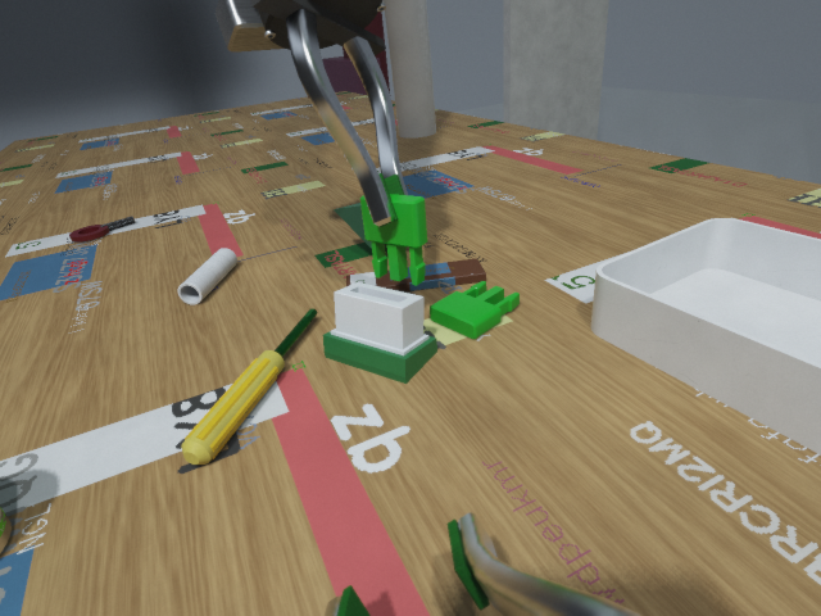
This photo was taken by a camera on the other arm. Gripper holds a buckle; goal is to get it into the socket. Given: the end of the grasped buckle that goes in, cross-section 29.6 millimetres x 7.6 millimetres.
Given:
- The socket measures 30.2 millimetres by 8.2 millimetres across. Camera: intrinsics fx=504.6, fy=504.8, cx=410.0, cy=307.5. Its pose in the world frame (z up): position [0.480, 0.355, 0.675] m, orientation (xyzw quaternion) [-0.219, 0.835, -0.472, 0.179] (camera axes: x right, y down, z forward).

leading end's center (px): (399, 278)
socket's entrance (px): (378, 294)
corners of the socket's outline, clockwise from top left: (349, 290), (359, 286), (408, 297), (399, 302)
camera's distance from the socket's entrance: 24.8 cm
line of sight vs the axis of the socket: 70°
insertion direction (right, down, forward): [0.00, 0.93, 0.36]
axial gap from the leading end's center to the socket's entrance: 2.9 mm
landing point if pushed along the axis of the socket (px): (399, 283)
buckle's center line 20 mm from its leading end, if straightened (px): (399, 240)
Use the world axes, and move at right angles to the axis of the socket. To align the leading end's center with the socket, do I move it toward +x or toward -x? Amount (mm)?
0.1 mm -x
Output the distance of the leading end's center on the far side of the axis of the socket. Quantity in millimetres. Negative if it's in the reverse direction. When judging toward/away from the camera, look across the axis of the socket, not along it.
+15.3
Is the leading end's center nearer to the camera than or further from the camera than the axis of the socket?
further
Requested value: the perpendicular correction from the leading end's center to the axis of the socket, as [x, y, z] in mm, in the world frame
[-0.1, 18.4, 3.2]
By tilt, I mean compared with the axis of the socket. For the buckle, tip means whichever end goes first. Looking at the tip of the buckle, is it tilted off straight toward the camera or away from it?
Away
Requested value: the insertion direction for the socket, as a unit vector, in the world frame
[0.00, 0.17, -0.99]
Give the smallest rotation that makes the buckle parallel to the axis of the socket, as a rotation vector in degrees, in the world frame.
[7, -1, 0]
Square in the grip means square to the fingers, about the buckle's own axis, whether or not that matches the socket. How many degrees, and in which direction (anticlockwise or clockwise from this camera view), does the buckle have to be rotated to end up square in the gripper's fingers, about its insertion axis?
10°, anticlockwise
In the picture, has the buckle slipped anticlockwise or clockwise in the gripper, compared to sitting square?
clockwise
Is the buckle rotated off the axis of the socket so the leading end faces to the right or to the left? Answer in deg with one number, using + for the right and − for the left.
+5
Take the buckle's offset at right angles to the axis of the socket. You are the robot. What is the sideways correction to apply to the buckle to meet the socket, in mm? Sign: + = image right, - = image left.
-10.7 mm
